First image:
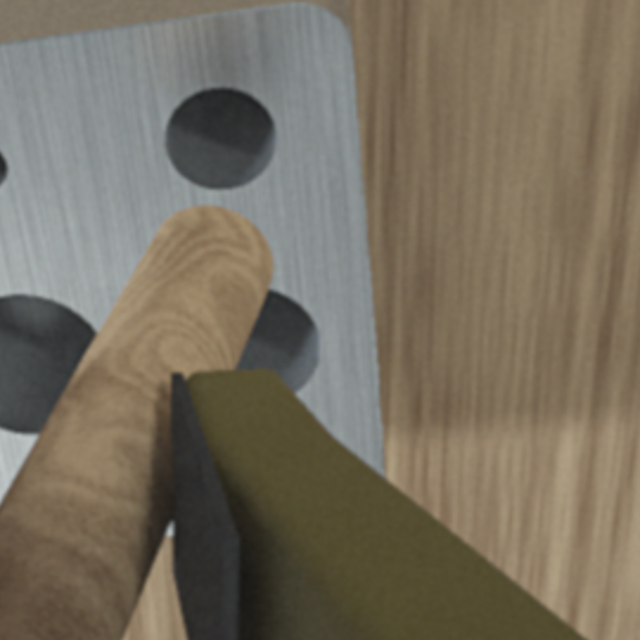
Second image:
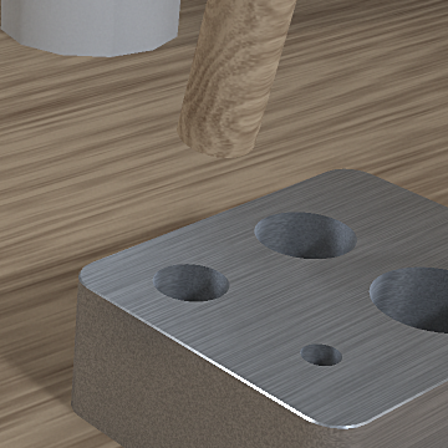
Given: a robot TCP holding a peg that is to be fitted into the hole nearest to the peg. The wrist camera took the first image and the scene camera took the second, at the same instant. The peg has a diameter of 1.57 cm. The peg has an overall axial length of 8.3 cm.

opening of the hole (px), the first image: [220, 139]
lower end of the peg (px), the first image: [211, 261]
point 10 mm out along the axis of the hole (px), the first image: [218, 169]
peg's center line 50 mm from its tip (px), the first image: [93, 499]
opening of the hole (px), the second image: [190, 282]
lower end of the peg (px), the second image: [216, 134]
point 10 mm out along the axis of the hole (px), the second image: [195, 239]
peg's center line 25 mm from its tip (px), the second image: [246, 18]
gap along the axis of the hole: 32.5 mm
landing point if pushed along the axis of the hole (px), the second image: [199, 280]
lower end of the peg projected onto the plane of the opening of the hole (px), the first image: [219, 153]
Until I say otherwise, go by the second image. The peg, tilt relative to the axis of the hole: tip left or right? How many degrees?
left, 7 degrees
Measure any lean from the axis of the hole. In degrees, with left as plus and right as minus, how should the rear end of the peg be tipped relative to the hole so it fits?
+7°
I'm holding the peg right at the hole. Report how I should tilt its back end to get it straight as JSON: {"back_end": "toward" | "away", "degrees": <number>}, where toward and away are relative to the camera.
{"back_end": "away", "degrees": 9}
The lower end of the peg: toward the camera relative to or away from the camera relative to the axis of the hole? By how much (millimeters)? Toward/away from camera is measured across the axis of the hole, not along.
away, 1.4 mm
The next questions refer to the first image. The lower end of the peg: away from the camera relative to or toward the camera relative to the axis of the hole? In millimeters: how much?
away, 2.1 mm
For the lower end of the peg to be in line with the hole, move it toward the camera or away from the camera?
toward
